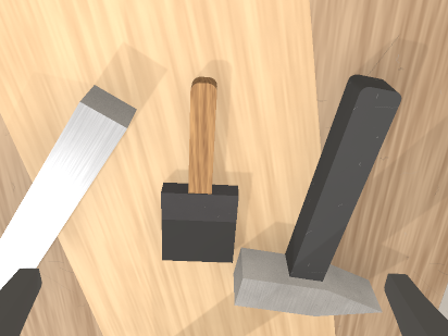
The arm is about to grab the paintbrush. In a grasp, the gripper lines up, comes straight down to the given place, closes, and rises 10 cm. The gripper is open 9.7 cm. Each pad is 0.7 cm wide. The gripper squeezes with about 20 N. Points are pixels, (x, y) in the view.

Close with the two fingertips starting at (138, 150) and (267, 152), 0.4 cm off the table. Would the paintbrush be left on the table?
No.
